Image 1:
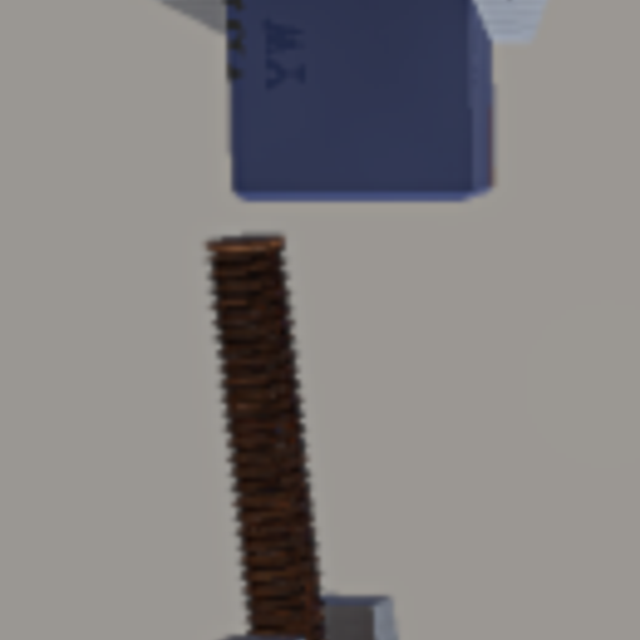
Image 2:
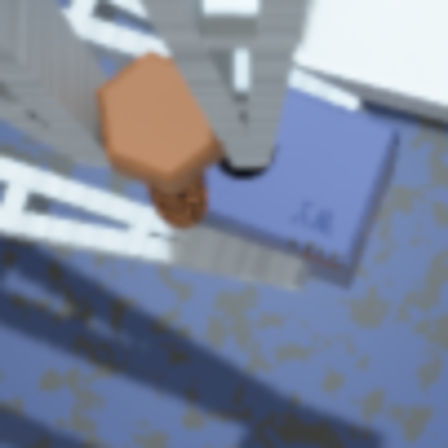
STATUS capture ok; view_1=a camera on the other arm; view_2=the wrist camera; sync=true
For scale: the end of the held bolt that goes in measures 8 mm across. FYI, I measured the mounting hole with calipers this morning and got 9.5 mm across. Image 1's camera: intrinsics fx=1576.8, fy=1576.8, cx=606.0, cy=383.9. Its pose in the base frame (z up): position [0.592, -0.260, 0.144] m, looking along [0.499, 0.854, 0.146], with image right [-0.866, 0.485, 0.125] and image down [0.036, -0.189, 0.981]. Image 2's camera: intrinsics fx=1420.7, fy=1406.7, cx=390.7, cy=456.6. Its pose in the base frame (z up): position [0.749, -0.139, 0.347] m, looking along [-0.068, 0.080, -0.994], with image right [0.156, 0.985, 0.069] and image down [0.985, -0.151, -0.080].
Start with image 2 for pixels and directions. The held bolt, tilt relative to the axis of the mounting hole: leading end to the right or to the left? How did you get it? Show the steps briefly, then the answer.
Leading end at (181, 202)
50 mm back along its center line: (161, 120)
If it were straight, that would be at (122, 136)
The difference has a component of 38.8 px to the right
At about 9.42 px/mm, that's 38.8 / 9.42 = 4.1 mm
Its rear end leans asin(4.1 / 50) = 5° that way, so its leading end points to the left
=> Left
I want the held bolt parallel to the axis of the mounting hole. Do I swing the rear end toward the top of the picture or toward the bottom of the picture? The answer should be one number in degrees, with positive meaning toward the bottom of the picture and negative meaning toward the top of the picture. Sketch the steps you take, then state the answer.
Leading end at (181, 202)
50 mm back along its center line: (161, 120)
If it were straight, that would be at (122, 136)
The difference has a component of 16.3 px toward the top of the picture
At about 9.37 px/mm, that's 16.3 / 9.37 = 1.7 mm
Its rear end leans asin(1.7 / 50) = 2° that way, so its leading end points toward the bottom of the picture
=> 2
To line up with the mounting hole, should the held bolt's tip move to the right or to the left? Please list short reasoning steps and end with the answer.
Leading end at (181, 202), mounting hole at (243, 147)
Gap along the axis ≈ 3.6 mm
Pushed straight in, it lands at (184, 206)
Its miss has a component of 59.1 px to the left
Scale that way ≈ 6.96 px/mm
Offset = 59.1 / 6.96 = 8.5 mm
=> Right
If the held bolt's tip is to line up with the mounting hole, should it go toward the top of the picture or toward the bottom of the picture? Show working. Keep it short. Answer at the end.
Leading end at (181, 202), mounting hole at (243, 147)
Gap along the axis ≈ 3.6 mm
Pushed straight in, it lands at (184, 206)
Its miss has a component of 58.7 px toward the bottom of the picture
Scale that way ≈ 6.92 px/mm
Offset = 58.7 / 6.92 = 8.5 mm
=> Up
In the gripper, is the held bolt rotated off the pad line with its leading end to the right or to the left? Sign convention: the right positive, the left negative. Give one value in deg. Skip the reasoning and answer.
-6
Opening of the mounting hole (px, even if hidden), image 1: (367, 198)
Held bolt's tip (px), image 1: (244, 238)
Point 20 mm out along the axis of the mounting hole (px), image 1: (371, 402)
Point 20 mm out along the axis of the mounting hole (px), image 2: (230, 119)
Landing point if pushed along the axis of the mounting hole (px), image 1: (243, 200)
